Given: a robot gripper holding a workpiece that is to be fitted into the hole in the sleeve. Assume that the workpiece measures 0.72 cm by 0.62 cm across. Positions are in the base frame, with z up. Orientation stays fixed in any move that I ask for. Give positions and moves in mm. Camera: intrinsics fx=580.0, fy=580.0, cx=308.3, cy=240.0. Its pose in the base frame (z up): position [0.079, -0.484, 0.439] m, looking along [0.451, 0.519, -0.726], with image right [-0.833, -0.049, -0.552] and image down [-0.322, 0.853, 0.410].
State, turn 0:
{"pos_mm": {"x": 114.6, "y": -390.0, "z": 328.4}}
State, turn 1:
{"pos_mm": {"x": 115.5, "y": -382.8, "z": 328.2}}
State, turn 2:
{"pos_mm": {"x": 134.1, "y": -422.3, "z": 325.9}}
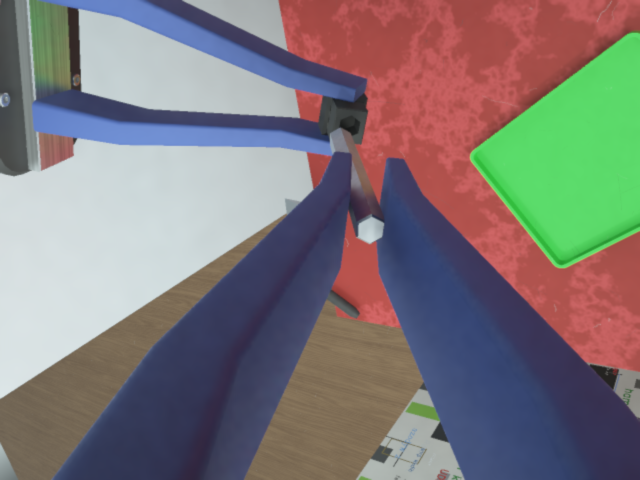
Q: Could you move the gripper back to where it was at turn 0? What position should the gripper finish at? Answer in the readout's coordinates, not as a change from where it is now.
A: {"x": 114.6, "y": -390.0, "z": 328.4}
